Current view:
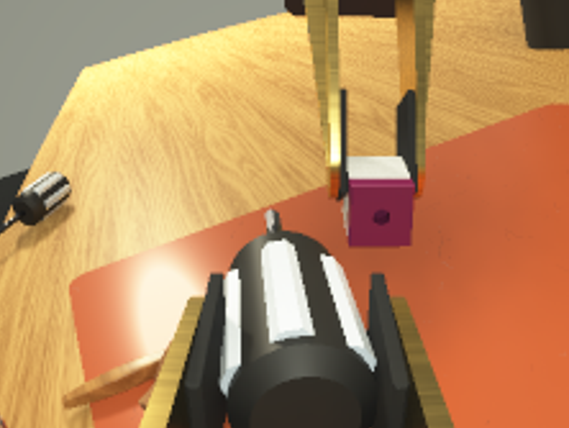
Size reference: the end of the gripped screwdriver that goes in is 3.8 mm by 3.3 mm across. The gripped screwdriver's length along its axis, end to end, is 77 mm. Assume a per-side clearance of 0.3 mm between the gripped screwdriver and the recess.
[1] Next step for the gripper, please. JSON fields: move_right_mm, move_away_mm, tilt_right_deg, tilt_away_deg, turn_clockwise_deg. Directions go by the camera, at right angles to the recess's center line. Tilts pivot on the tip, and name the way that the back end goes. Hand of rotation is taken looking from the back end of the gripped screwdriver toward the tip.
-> {"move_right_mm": 26.0, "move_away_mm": 3.6, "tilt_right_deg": -6, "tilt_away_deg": 2, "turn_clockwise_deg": 0}

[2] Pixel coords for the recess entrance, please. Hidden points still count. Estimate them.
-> (381, 217)

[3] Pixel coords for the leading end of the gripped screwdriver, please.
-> (272, 215)

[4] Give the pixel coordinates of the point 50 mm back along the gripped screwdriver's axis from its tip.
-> (289, 320)

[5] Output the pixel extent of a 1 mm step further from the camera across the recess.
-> 3.8

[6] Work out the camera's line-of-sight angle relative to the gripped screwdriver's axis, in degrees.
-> 21 degrees

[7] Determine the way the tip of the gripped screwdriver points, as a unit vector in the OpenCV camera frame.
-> [-0.08, -0.33, 0.94]

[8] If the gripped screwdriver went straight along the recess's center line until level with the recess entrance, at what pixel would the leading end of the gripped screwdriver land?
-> (272, 215)

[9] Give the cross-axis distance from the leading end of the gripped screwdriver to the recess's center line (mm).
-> 26.2 mm
